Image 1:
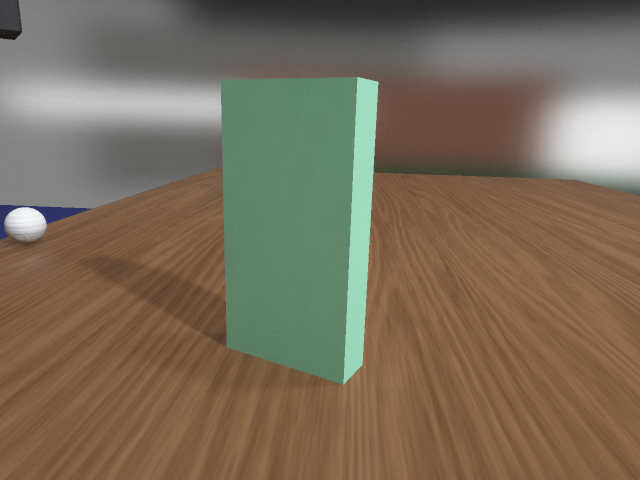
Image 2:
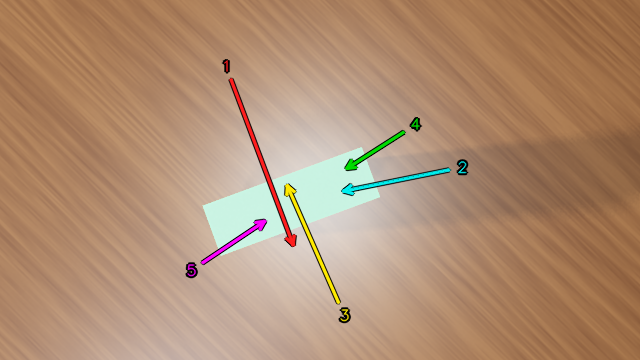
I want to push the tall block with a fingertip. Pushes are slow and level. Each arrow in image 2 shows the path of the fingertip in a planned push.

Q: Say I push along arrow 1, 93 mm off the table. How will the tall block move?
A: It starts to tip over.
